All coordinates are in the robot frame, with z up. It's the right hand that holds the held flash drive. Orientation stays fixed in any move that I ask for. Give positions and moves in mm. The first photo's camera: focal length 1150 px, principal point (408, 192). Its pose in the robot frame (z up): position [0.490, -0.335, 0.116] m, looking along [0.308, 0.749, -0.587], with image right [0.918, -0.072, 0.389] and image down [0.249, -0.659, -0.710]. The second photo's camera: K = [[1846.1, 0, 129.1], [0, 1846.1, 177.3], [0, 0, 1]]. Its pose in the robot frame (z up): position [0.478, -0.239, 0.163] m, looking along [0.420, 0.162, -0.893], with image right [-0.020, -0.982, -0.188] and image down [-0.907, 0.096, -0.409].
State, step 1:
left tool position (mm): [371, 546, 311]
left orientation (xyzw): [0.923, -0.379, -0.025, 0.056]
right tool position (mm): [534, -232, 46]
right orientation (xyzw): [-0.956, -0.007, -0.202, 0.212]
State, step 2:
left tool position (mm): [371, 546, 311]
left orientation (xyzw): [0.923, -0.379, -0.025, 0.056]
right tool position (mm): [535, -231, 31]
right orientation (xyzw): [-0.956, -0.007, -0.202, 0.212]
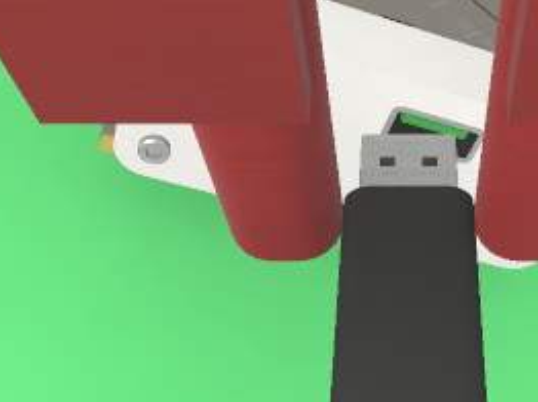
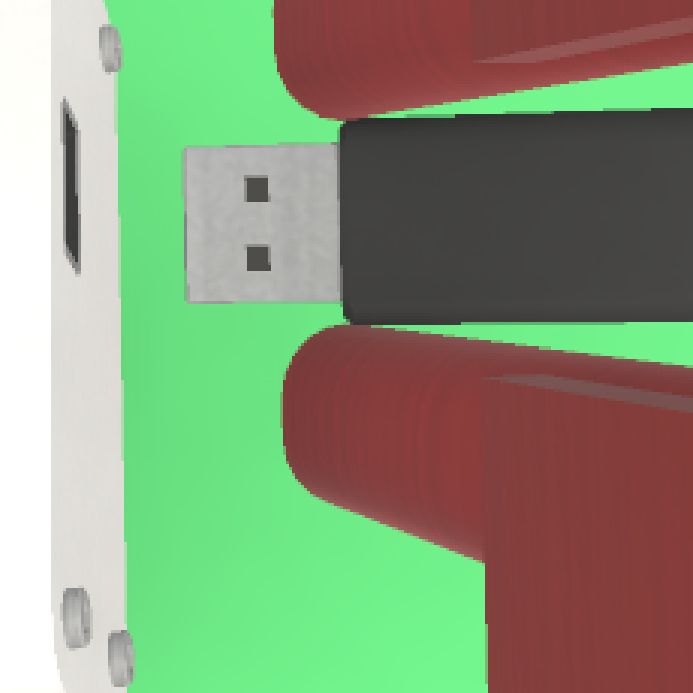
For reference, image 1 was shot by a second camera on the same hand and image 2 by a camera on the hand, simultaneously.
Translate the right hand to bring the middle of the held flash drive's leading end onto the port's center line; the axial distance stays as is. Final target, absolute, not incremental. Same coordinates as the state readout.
[541, -231, 27]
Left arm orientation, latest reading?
[0.923, -0.379, -0.025, 0.056]
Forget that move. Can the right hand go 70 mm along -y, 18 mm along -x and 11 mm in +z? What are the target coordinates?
[517, -301, 42]
